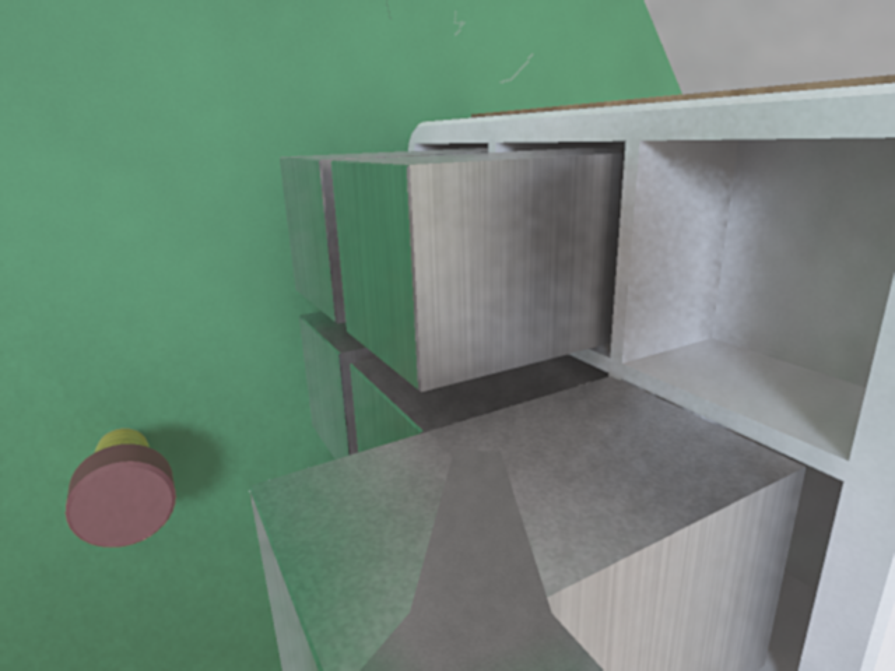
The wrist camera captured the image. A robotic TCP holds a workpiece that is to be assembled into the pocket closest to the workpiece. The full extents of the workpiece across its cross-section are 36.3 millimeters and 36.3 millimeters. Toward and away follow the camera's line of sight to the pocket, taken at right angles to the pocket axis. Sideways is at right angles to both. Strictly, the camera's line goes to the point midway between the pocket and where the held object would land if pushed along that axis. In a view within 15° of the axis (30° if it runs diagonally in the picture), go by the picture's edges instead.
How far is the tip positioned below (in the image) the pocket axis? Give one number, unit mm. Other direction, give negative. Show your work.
Tip at (682, 506), pocket at (697, 522)
Gap along the axis ≈ 3.1 mm
Pushed straight in, it lands at (694, 501)
Its miss has a component of 20.9 px toward the top of the picture
Scale that way ≈ 6.31 px/mm
Offset = 20.9 / 6.31 = 3.3 mm
Answer: -3.3

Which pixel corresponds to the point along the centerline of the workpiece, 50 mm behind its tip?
(425, 629)

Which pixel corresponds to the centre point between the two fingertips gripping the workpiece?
(479, 577)

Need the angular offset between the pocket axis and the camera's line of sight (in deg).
47°

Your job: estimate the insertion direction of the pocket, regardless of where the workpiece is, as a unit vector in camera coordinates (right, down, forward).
[0.88, -0.19, 0.45]

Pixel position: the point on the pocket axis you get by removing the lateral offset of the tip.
(685, 528)
